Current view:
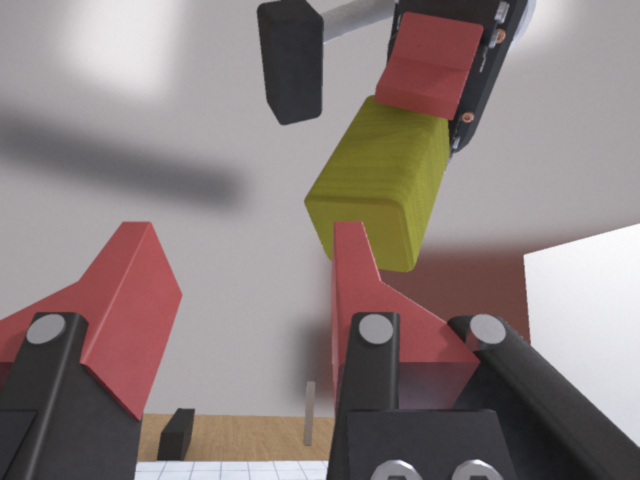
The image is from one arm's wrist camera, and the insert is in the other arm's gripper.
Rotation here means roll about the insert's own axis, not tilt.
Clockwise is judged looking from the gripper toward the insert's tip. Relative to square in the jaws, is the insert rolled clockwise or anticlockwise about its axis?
Clockwise

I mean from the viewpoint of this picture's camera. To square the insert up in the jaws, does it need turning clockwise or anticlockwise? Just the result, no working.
Clockwise

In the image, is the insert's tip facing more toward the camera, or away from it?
Toward
